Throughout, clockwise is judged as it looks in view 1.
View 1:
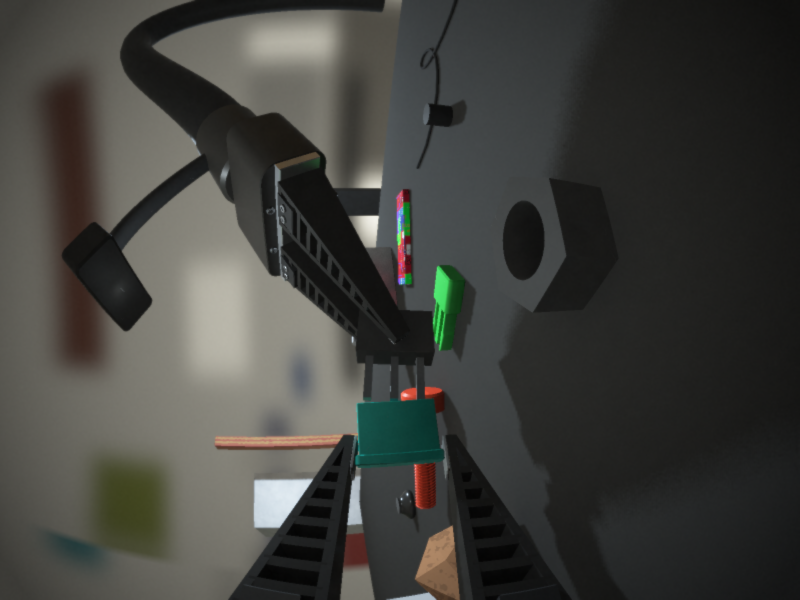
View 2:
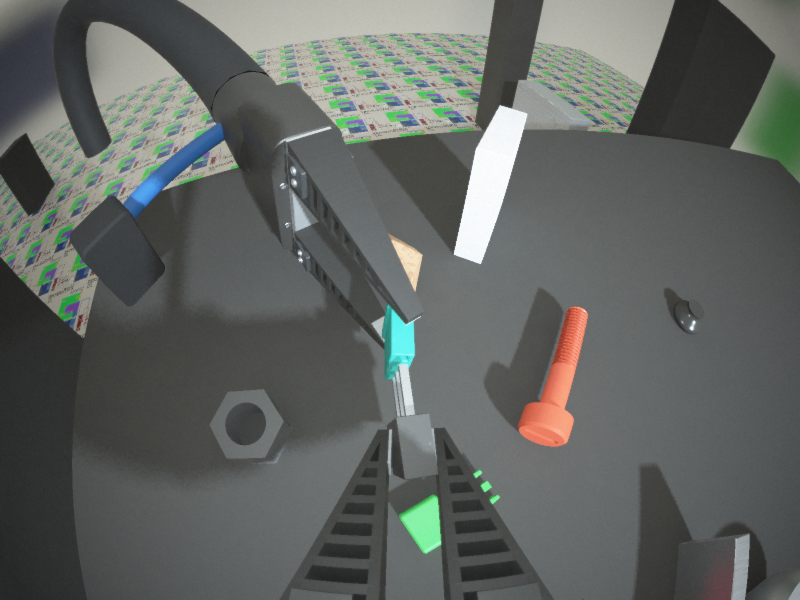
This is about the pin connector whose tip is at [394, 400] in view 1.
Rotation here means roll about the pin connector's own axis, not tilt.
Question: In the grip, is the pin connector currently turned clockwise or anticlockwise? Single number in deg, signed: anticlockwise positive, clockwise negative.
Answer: +10
